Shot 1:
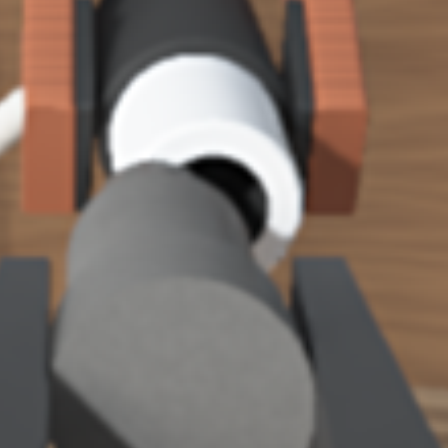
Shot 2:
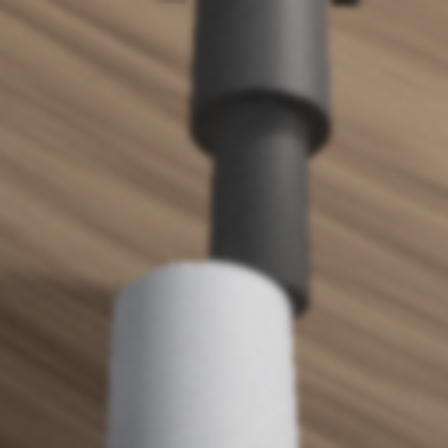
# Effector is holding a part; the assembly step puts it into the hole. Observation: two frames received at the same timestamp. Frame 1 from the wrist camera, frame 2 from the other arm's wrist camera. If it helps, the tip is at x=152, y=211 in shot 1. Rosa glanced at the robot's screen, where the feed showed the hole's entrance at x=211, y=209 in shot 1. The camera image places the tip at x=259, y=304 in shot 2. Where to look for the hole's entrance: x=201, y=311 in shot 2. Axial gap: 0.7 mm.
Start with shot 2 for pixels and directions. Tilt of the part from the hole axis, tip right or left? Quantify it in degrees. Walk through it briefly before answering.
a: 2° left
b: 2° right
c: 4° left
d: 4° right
Tip at x=259, y=304
30 mm back along its center line: x=260, y=37
If it were straight, that would be at x=250, y=64
The difference has a component of 9.5 px right
At about 9.9 px/mm, that's 9.5 / 9.9 = 1.0 mm
Its rear end leans asin(1.0 / 30) = 2° that way, so its tip points left
Answer: a

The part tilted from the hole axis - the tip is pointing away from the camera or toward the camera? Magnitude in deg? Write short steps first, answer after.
Tip at x=259, y=304
30 mm back along its center line: x=260, y=37
If it were straight, that would be at x=250, y=64
The difference has a component of 28.9 px toward the camera
At about 7.17 px/mm, that's 28.9 / 7.17 = 4.0 mm
Its rear end leans asin(4.0 / 30) = 8° that way, so its tip points away from the camera
Answer: 8° away

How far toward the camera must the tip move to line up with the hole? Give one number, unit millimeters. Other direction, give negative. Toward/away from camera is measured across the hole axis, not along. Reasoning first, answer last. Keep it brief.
Shot 2: tip at x=259, y=304, hole at x=201, y=311
Shot 1: tip at x=152, y=211, hole at x=211, y=209
Let g be the gap along the axis, d the offset away from shot 2's camera, and s the offset to the right in shot 2
s ≈ 4.9 mm
In shot 2 it looks 0.7 mm out along the axis: 0.82 g - 0.57 d + 0.02 s = 0.7
In shot 1 it looks -1.0 mm out along the axis: 0.34 g + 0.9 d - 0.26 s = -1.0
Solving: g = 0.7 mm, d = 0.0 mm
Answer: 0.0
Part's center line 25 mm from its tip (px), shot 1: x=162, y=282
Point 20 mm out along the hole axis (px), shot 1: x=233, y=299
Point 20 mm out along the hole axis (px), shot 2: x=201, y=141
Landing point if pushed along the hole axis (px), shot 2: x=259, y=311
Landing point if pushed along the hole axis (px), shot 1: x=151, y=208
